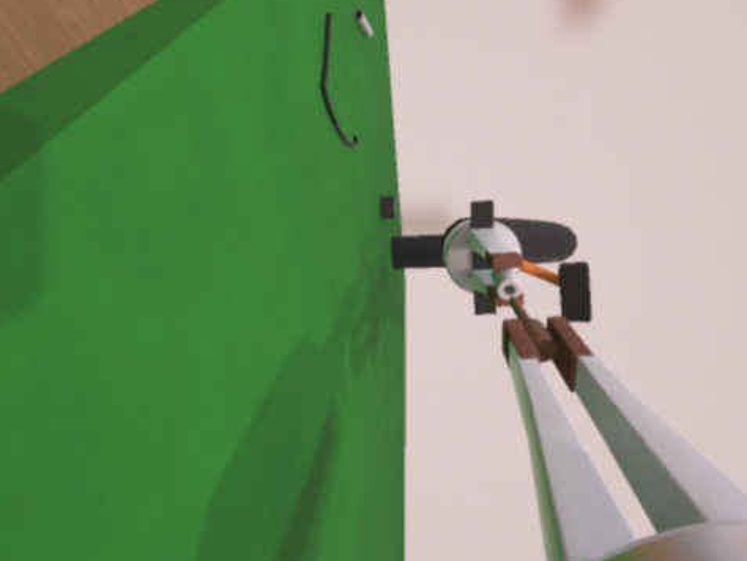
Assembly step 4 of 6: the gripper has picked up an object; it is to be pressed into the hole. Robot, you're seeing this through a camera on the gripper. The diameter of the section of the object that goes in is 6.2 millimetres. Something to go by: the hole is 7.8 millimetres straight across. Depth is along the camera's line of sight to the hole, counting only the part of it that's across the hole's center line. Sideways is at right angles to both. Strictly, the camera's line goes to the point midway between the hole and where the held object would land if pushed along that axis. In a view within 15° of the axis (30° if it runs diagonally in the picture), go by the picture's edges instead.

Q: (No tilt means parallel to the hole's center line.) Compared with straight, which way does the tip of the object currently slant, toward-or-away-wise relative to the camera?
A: Away from the camera
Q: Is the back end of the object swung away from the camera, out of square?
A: No
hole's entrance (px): (509, 290)
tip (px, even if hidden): (513, 300)
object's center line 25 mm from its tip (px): (524, 319)
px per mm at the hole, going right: 1.6
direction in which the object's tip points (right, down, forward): [0.04, -0.33, 0.94]
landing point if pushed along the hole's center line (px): (509, 292)
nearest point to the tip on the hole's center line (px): (513, 298)
